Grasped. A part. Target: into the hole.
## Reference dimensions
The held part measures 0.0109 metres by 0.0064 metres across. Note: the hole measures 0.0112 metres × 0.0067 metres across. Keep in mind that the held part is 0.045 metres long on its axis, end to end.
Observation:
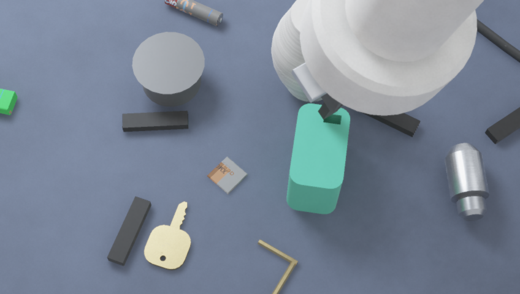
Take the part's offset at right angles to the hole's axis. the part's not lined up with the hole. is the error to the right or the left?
to the left
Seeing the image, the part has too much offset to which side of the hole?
The left
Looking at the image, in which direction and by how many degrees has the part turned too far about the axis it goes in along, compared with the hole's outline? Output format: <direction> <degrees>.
counterclockwise 42
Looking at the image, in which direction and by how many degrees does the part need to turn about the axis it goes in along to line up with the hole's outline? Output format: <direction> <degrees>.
clockwise 42
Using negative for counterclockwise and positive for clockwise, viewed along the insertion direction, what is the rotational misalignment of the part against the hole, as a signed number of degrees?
-42°
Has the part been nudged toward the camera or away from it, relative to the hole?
Away from it
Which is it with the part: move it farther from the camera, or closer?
Move it closer to the camera, 2.2 mm.
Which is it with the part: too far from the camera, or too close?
Too far from the camera, 2.2 mm.
